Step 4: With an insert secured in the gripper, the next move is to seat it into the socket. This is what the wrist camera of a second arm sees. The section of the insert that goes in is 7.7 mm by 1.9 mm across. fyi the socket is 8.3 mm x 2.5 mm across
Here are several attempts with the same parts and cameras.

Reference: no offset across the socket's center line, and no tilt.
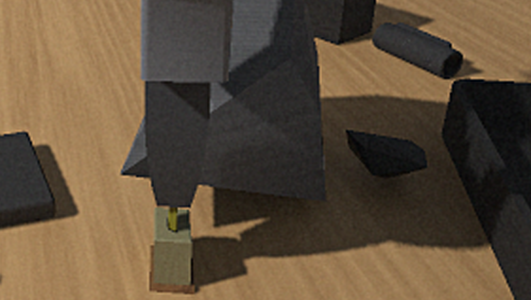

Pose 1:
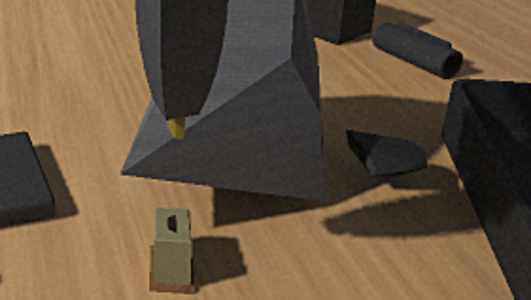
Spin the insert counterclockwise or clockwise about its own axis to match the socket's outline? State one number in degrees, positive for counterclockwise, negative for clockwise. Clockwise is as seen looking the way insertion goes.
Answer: -20
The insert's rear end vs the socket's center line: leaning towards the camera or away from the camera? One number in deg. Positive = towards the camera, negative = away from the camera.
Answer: 11
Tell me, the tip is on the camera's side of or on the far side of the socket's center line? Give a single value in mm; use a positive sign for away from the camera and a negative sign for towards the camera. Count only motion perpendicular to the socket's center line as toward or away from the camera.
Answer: 0.0
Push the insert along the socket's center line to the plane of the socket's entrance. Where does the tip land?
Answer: (172, 223)
